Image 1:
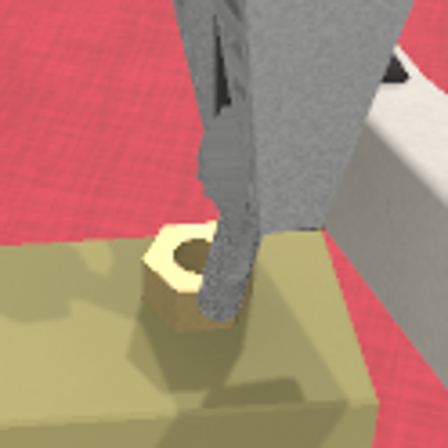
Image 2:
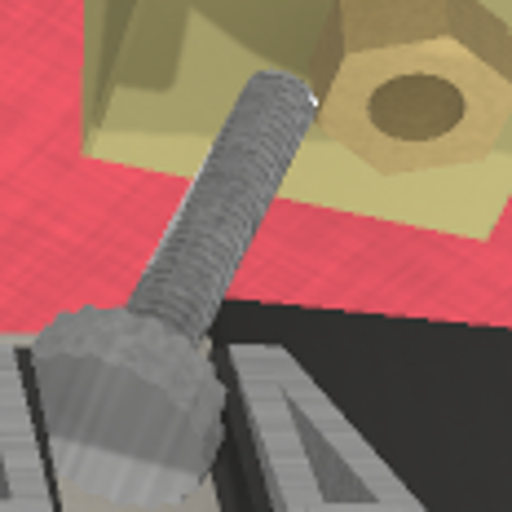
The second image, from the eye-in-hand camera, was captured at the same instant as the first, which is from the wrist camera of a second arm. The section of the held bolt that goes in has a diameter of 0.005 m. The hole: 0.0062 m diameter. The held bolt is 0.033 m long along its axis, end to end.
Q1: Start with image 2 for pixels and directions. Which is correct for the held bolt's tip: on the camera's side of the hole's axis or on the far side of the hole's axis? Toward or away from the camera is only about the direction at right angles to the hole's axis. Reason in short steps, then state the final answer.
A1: Image 2: leading end at (281, 97), hole at (416, 107)
Image 1: leading end at (218, 302), hole at (199, 256)
Let g be the gap along the axis, d the offset away from image 2's camera, and s the offset to the right in image 2
s ≈ -8.5 mm
In image 2 it looks -1.5 mm out along the axis: 0.69 g + 0.72 d + 0.03 s = -1.5
In image 1 it looks 2.3 mm across the axis (right is positive): 0.84 d - 0.54 s = 2.3
Solving: g = 1.0 mm, d = -2.7 mm
Answer: camera's side
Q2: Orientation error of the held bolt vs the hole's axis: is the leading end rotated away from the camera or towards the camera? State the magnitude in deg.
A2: away, 6 deg
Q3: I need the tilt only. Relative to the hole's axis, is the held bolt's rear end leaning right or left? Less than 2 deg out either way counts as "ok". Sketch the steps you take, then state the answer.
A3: Leading end at (281, 97)
30 mm back along its center line: (122, 401)
If it were straight, that would be at (307, 456)
The difference has a component of 178.7 px left
At about 17.71 px/mm, that's 178.7 / 17.71 = 10.1 mm
Its rear end leans asin(10.1 / 30) = 20° that way, so its leading end points right
Answer: left
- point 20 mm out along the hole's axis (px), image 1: (206, 119)
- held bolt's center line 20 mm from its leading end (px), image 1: (244, 214)
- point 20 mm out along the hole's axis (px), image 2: (446, 336)
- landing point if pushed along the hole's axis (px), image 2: (280, 87)
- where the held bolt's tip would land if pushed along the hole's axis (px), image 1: (217, 308)
